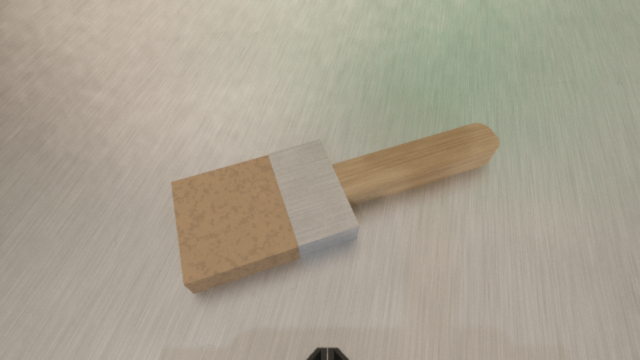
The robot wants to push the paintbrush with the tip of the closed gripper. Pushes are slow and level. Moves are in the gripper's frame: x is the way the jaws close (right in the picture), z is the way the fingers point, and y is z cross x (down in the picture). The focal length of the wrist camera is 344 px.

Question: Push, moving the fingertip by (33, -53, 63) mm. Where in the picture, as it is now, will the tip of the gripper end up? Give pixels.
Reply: (395, 160)

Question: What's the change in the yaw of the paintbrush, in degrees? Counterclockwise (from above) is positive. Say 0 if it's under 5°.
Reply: 11

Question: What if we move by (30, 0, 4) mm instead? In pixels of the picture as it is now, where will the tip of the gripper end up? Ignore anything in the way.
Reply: (413, 346)
